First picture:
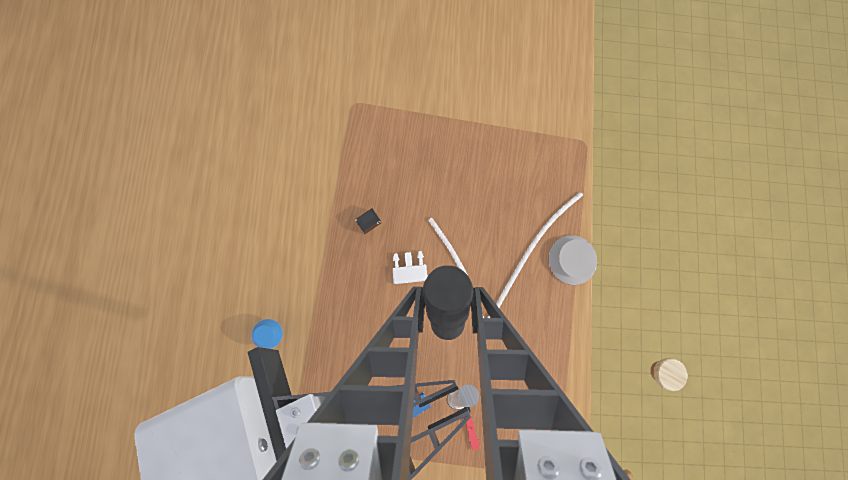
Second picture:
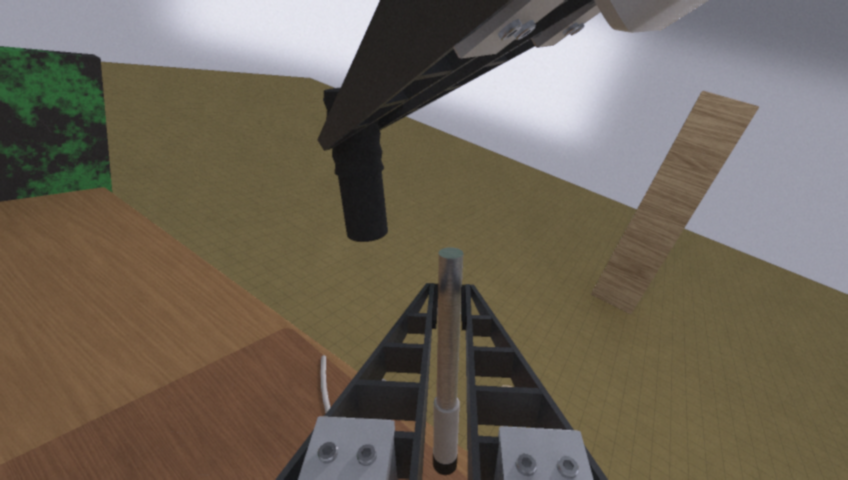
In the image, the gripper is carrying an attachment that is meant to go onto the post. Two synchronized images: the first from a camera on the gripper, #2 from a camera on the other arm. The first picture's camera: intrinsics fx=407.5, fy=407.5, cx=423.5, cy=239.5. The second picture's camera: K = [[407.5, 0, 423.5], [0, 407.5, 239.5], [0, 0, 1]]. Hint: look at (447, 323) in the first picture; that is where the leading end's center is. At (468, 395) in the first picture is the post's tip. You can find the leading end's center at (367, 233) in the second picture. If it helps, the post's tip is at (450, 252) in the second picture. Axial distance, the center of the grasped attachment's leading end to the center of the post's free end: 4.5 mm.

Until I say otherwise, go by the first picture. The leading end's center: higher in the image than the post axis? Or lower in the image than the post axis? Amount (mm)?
Higher, 29 mm

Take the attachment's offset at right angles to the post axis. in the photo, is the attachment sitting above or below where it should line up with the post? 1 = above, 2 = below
1

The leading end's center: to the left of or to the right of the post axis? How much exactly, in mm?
Left, 8 mm

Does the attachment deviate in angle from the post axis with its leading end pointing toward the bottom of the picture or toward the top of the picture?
Down

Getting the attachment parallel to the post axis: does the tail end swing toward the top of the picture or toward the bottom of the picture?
Down

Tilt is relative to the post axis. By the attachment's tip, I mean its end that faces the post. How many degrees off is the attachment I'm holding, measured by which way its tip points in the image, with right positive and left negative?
1.8°

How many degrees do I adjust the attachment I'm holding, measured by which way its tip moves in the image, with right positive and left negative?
-1.8°
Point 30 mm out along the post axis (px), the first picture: (475, 393)
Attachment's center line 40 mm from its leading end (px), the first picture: (447, 295)
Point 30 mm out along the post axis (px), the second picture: (453, 167)
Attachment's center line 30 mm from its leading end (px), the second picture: (356, 148)
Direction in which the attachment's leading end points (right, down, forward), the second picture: [0.06, 0.90, 0.43]
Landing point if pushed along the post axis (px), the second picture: (368, 245)
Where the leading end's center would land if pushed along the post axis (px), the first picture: (447, 324)

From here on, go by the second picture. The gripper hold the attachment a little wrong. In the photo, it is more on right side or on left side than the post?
Left side

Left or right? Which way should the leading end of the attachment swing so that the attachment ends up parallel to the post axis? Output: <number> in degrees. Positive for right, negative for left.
-3.1

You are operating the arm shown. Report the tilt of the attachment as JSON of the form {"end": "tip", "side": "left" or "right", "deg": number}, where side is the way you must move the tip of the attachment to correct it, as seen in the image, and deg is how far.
{"end": "tip", "side": "left", "deg": 3.1}
